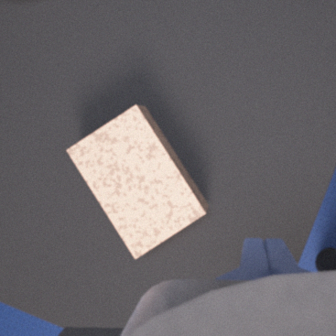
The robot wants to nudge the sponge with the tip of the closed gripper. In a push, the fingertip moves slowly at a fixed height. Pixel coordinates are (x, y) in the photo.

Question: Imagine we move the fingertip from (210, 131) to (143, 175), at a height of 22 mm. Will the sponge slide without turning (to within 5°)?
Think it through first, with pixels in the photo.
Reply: In the photo, it goes mostly left.
The center of mass is at (140, 178).
The push's line passes through the center of mass.
Pushing left, through the center of mass, slides it with almost no turn.
Answer: Yes
